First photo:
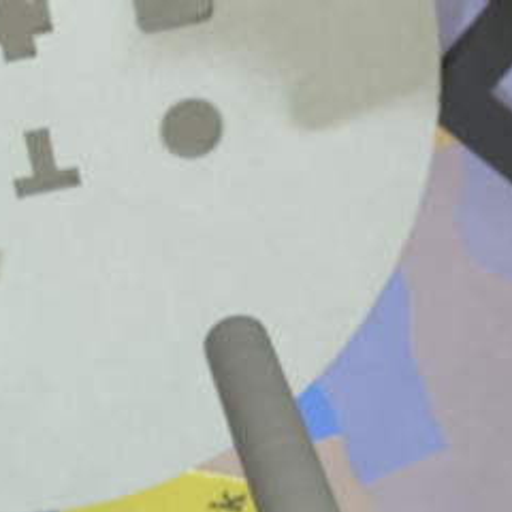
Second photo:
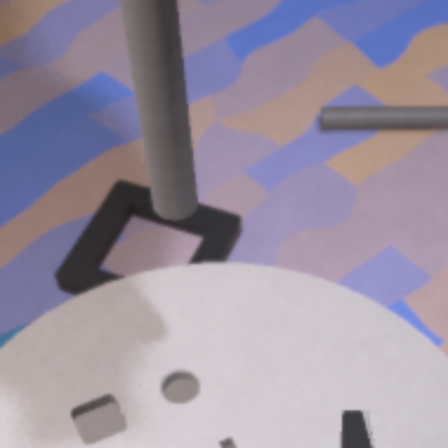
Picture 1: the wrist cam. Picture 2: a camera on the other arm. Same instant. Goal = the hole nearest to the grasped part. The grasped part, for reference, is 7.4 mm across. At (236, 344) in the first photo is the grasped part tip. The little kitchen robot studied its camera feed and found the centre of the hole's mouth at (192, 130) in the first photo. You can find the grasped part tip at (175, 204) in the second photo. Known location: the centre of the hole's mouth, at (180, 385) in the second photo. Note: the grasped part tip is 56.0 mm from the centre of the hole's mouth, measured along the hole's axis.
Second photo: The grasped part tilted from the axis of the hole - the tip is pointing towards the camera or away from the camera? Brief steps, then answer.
If it were straight, the grasped part would be seen about 44° from end-on
It's seen about 47° from end-on
Its back end leans 47 - 44 = 3° away from the camera, so its tip points towards the camera
Final answer: Towards
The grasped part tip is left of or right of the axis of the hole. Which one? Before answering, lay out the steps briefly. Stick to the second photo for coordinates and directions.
Tip at (175, 204), hole at (180, 385)
Gap along the axis ≈ 56.0 mm
Pushed straight in, it lands at (198, 382)
Its miss has a component of 17.6 px right
Scale that way ≈ 4.44 px/mm
Offset = 17.6 / 4.44 = 4.0 mm
Final answer: Right
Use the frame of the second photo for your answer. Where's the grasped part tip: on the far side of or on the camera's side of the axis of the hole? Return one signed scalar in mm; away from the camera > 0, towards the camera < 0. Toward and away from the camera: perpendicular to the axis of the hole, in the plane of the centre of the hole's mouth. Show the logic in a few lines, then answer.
The second photo: tip at (175, 204), hole at (180, 385)
The first photo: tip at (236, 344), hole at (192, 130)
Let g be the gap along the axis, d the offset away from the second photo's camera, and s the offset to the right in the second photo
s ≈ 4.0 mm
In the second photo it looks 29.8 mm out along the axis: 0.53 g + 0.85 d - 0.02 s = 29.8
In the first photo it looks -1.2 mm across the axis (right is positive): 0.92 d - 0.38 s = -1.2
Solving: g = 55.8 mm, d = 0.3 mm
Final answer: +0.3
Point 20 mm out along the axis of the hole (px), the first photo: (206, 186)
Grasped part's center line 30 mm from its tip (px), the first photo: (290, 490)
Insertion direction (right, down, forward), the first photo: [-0.01, -0.59, 0.80]
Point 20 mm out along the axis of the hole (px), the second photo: (172, 334)
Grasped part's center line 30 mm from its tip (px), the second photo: (152, 33)
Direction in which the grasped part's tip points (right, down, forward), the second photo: [0.01, 0.53, 0.85]
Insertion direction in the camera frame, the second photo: [-0.01, 0.48, 0.88]
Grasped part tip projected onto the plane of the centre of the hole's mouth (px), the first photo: (190, 158)
